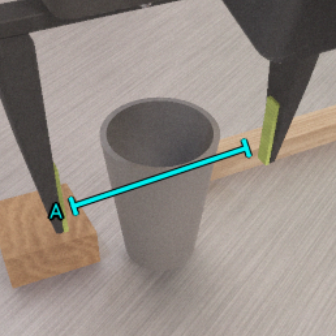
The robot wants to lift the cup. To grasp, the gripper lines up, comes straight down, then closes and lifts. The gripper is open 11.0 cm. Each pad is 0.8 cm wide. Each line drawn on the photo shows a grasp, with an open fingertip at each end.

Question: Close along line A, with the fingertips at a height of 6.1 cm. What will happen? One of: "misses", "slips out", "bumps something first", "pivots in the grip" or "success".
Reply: success
